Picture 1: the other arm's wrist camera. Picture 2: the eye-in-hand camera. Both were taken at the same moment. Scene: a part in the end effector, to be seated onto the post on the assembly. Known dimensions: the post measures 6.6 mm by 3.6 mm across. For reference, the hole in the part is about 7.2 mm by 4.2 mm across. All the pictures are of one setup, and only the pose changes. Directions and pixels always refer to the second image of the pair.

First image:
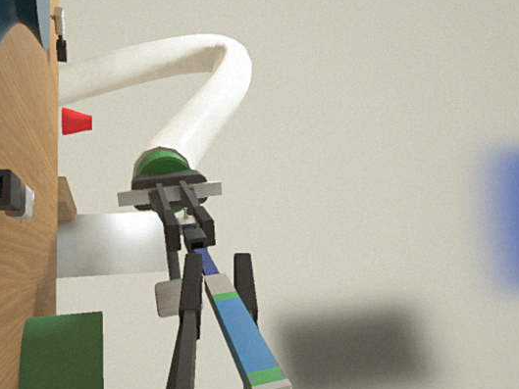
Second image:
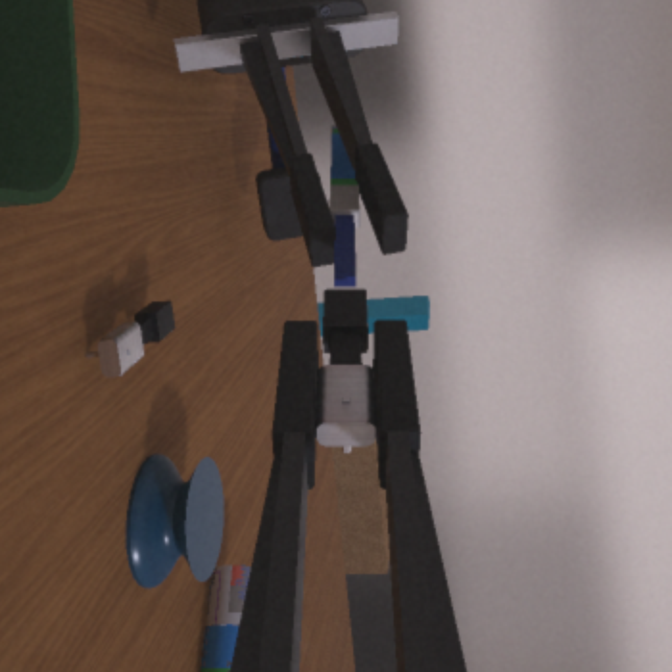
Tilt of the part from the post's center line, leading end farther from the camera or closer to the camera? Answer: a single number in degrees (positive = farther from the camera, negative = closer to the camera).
0.0
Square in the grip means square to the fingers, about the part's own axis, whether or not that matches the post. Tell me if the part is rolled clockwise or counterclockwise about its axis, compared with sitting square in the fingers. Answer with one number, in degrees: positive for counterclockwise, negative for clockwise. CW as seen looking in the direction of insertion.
0.0
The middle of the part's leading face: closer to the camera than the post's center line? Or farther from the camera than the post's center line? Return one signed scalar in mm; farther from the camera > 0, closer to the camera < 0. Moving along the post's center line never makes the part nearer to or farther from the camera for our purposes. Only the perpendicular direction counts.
0.0
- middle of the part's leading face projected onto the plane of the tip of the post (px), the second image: (345, 281)

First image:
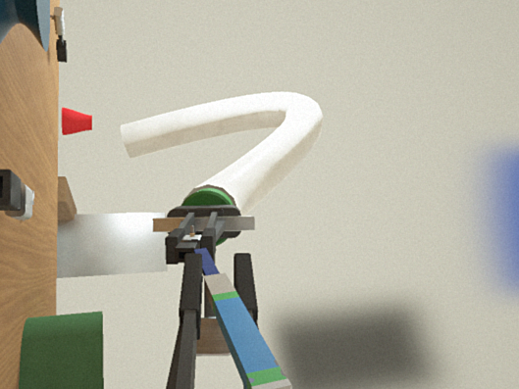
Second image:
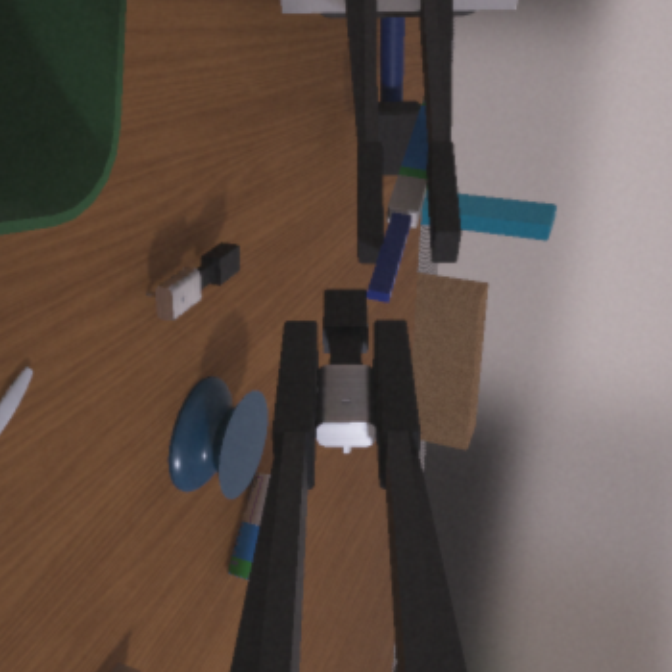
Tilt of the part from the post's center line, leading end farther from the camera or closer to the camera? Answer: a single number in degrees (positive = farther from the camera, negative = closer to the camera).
+13.1
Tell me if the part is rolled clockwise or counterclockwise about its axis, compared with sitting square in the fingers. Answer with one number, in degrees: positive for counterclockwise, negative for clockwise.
0.0
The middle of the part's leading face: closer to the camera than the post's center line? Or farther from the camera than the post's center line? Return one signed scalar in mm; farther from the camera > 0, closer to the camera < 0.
-3.0
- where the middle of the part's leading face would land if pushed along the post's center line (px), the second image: (352, 280)

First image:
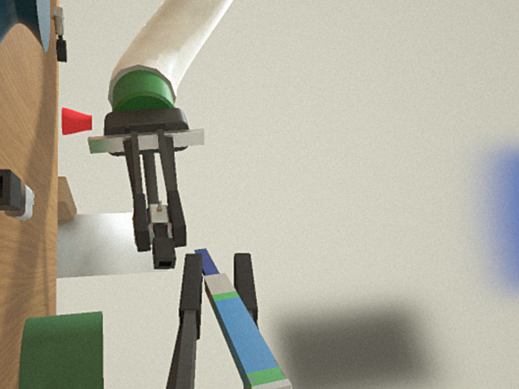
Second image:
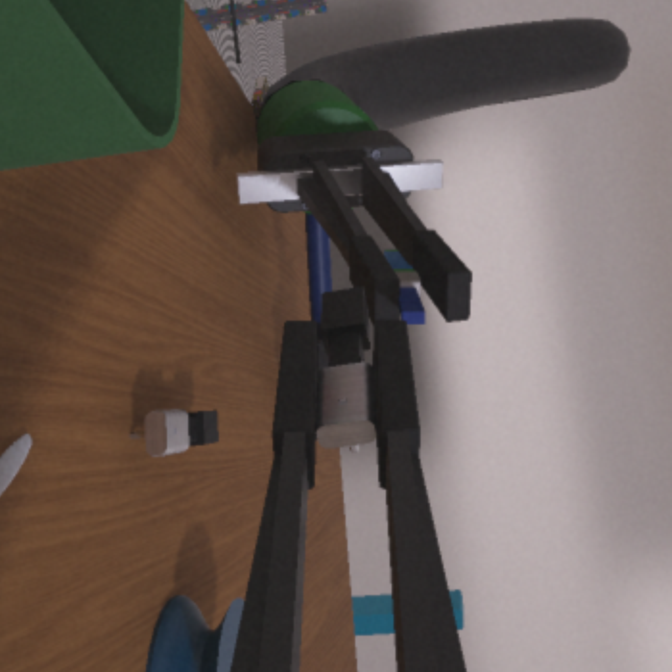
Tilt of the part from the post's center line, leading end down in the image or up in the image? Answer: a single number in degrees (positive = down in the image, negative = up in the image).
-22.9
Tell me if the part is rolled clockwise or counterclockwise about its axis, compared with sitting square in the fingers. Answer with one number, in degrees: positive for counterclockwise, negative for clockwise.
+10.4
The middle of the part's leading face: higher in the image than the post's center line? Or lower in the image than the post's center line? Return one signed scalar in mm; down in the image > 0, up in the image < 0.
-5.7
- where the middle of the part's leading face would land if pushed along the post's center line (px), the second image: (345, 298)

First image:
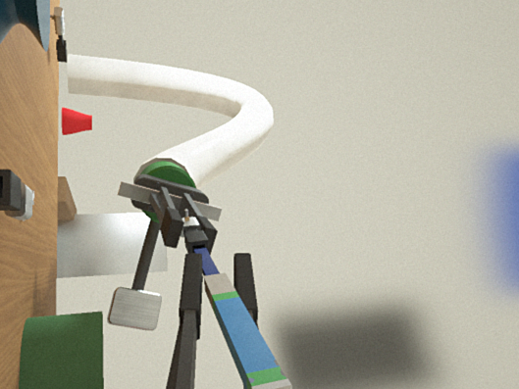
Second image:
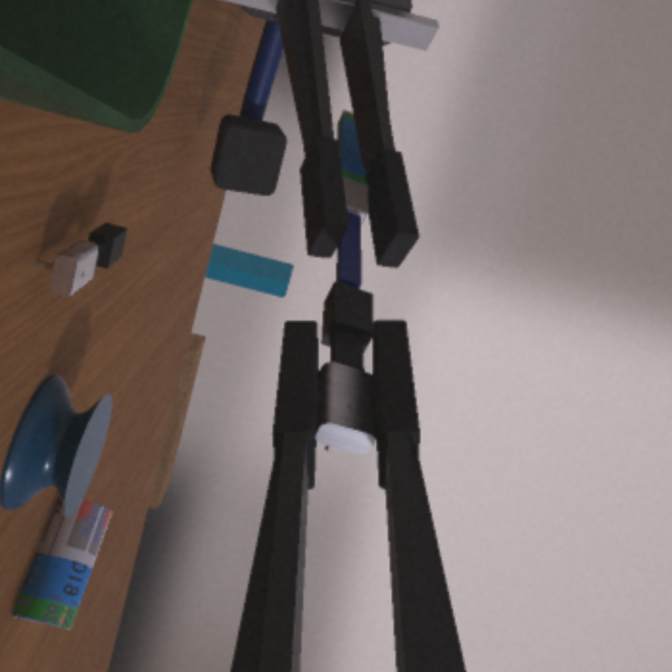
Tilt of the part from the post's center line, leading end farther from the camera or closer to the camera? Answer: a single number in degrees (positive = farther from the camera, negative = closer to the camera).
0.0
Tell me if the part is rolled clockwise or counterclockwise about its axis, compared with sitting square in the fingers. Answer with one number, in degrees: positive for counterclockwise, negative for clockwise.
-21.9
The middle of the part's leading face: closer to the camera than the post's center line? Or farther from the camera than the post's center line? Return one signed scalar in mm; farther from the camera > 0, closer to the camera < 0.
+0.1
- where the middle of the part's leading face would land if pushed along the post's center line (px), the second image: (348, 286)
